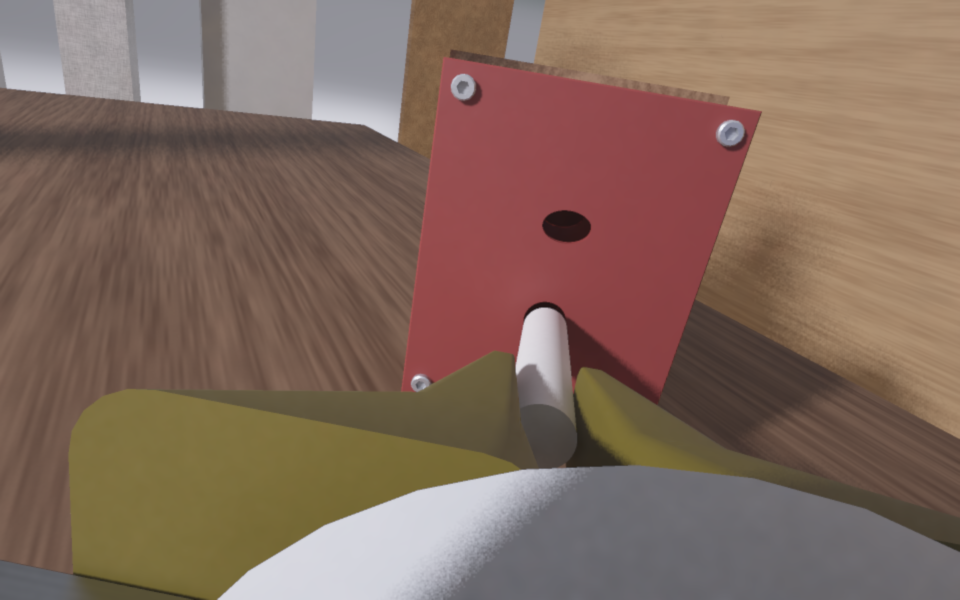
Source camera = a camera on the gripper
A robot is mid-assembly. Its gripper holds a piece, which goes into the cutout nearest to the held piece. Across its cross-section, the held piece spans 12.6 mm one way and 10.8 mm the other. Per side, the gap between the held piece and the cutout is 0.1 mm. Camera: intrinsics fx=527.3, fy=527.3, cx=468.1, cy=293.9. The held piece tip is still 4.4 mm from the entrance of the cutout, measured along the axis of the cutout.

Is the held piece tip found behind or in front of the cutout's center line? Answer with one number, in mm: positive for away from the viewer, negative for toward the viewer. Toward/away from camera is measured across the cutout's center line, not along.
0.0
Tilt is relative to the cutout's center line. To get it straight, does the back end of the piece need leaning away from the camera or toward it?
Away from the camera
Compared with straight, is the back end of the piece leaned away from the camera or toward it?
Toward the camera
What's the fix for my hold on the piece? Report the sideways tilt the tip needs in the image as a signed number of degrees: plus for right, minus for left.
-2°
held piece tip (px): (544, 328)
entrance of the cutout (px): (544, 321)
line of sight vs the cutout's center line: 25 degrees
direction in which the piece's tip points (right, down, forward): [0.15, -0.22, 0.96]
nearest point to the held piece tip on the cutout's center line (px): (545, 328)
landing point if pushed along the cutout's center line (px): (544, 321)
